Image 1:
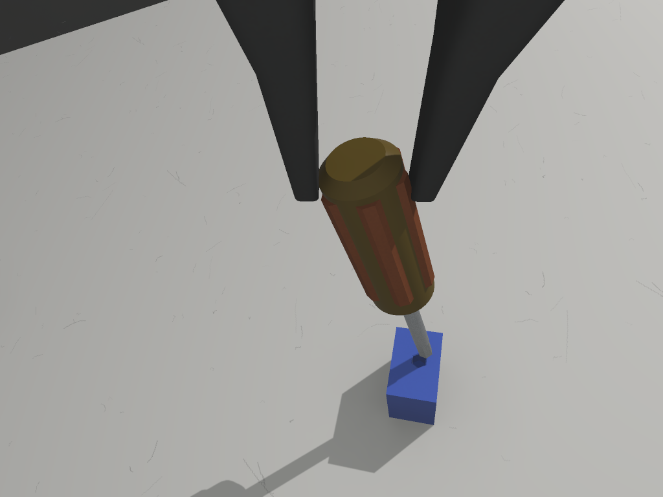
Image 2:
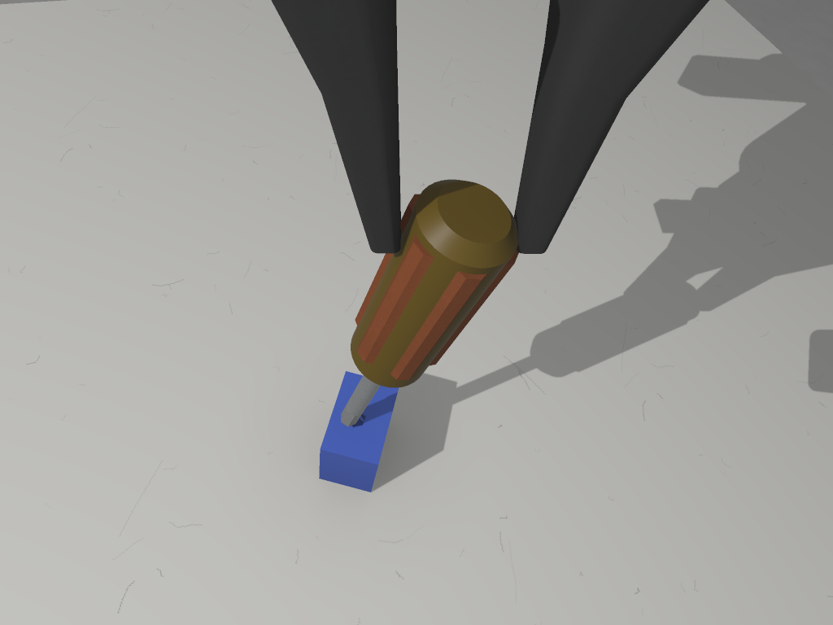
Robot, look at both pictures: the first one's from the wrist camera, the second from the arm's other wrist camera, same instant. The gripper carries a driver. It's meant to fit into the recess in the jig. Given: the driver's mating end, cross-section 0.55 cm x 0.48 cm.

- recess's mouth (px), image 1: x=419, y=360
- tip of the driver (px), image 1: x=425, y=352
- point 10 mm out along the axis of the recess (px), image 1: x=419, y=349
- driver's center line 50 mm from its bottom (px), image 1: x=400, y=283
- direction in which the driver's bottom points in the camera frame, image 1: [0.30, 0.59, 0.75]
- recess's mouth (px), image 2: x=356, y=418
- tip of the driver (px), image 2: x=348, y=418
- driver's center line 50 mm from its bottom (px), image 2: x=392, y=347
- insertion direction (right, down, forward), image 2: [-0.14, 0.55, 0.82]
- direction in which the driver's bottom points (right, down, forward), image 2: [-0.31, 0.50, 0.81]
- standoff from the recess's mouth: 3.2 mm
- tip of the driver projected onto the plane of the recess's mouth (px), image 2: x=347, y=423
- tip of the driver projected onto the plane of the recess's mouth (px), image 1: x=425, y=355
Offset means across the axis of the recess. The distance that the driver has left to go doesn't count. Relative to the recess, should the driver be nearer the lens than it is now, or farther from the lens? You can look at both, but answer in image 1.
Nearer
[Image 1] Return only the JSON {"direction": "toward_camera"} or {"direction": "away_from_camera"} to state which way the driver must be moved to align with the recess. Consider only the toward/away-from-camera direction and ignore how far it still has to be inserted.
{"direction": "toward_camera"}
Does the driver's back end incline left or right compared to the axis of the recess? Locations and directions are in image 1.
left
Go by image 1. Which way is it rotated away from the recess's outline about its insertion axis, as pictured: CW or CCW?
CCW
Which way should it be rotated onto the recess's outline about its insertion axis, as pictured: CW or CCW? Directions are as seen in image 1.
CW
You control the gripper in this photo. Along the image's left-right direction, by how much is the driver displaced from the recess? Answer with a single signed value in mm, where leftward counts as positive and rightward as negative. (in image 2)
+2.6 mm
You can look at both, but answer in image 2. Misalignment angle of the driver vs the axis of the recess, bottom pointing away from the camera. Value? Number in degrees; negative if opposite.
+1.0
